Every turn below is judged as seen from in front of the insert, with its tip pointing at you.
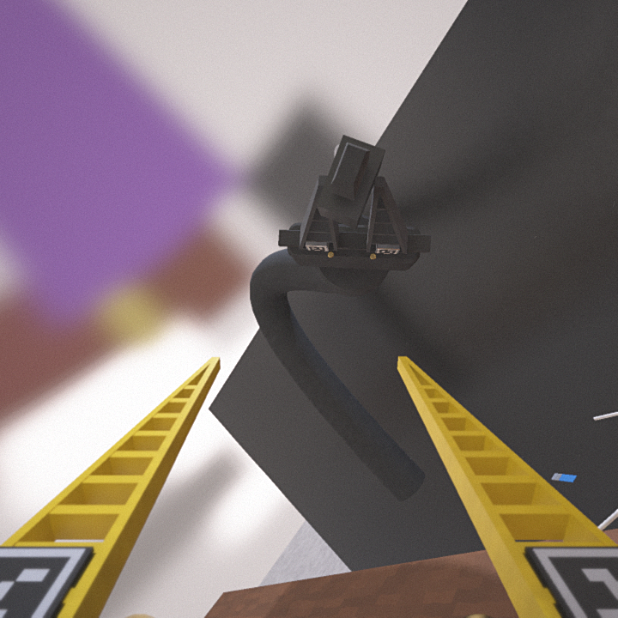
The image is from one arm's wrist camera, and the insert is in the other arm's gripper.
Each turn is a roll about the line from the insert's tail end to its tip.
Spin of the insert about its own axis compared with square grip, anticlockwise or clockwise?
Clockwise
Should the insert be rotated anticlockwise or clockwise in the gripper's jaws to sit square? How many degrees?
18° anticlockwise
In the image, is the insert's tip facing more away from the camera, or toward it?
Toward
